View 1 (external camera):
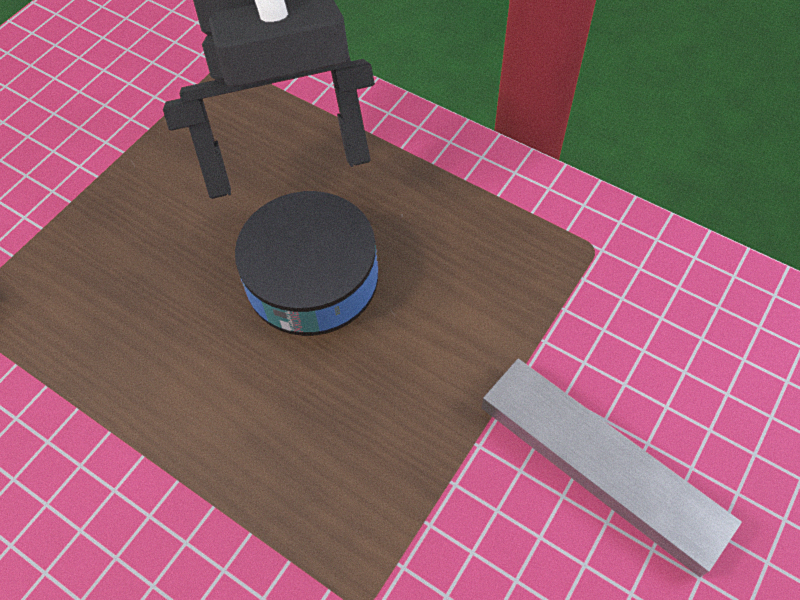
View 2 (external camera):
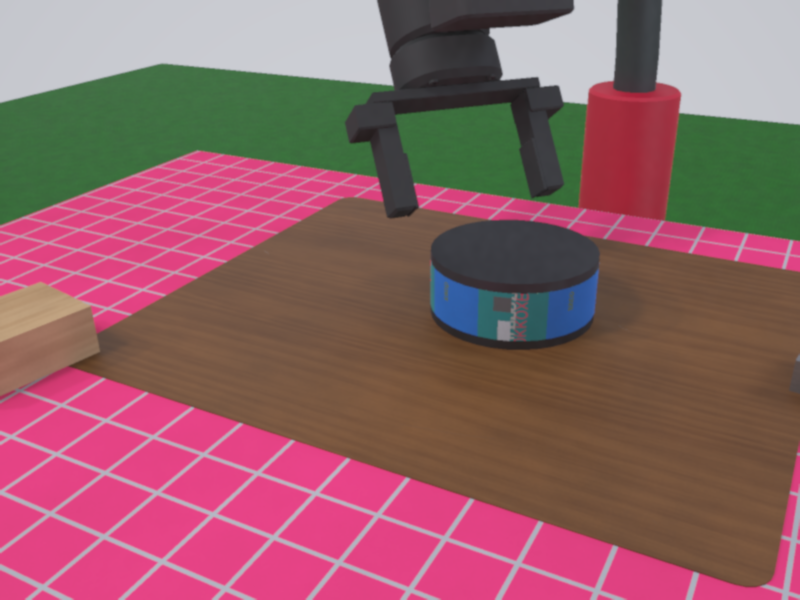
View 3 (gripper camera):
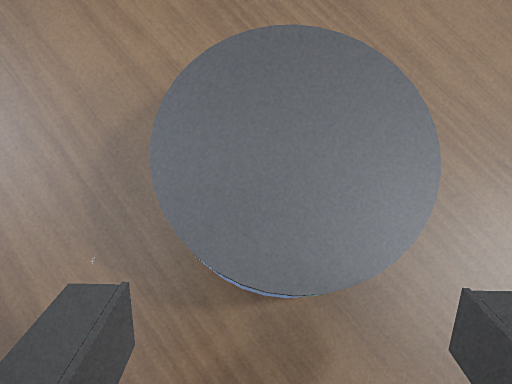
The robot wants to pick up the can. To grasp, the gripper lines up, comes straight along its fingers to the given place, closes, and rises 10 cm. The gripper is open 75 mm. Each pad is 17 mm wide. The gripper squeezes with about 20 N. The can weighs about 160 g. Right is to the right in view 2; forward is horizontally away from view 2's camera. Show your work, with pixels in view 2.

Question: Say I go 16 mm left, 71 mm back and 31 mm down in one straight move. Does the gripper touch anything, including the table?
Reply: Path of the gripper's tip: (477, 203) to (455, 311)
Height above the table: 44 mm to 13 mm
After 22 mm, a finger hits the can at (533, 221).
Answer: Yes
